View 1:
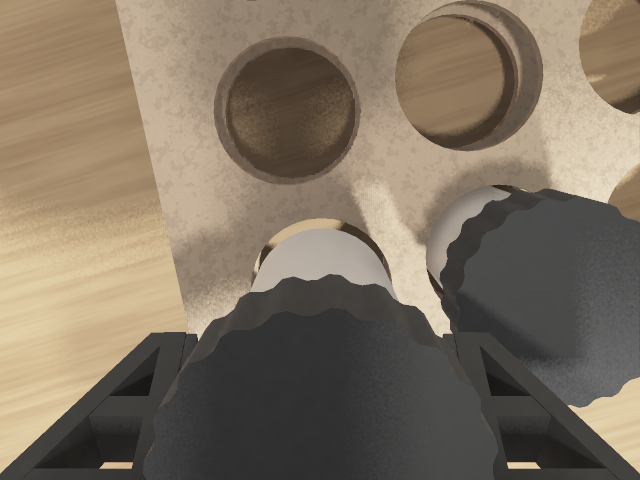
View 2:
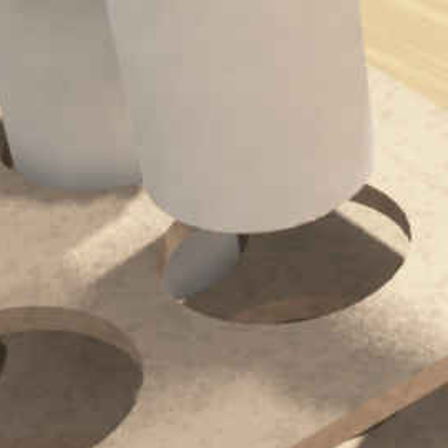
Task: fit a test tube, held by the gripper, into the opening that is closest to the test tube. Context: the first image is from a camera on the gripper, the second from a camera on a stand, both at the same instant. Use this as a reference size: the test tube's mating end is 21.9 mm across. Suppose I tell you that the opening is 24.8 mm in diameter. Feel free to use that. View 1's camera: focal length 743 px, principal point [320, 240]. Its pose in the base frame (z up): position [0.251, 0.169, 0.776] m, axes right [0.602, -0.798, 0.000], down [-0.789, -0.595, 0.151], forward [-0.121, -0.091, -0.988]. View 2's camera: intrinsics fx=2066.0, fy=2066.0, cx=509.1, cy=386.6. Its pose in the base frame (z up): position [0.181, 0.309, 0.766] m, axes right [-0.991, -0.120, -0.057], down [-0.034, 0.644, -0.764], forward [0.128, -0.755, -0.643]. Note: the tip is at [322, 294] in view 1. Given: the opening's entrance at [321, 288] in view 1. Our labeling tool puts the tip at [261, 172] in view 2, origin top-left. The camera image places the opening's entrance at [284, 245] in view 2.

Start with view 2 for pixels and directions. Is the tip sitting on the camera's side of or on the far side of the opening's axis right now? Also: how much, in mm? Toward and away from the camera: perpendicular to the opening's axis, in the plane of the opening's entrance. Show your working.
View 2: tip at [261, 172], opening at [284, 245]
View 1: tip at [322, 294], opening at [321, 288]
Let g be the gap along the axis, d the offset away from view 2's camera, and s the offset to the right in view 2
s ≈ -1.0 mm
In view 2 it looks 7.1 mm out along the axis: 0.82 g + 0.58 d = 7.1
In view 1 it looks 0.1 mm across the axis (right is positive): 0.94 d - 0.35 s = 0.1
Solving: g = 8.8 mm, d = -0.3 mm
Final answer: 0.3 mm to the camera's side
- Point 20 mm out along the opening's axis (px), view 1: [321, 318]
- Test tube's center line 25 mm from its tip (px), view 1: [322, 337]
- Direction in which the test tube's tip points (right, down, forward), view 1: [0.00, -0.15, 0.99]
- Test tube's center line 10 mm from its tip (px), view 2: [246, 80]
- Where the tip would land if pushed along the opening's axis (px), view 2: [273, 248]
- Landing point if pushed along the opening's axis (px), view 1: [322, 282]
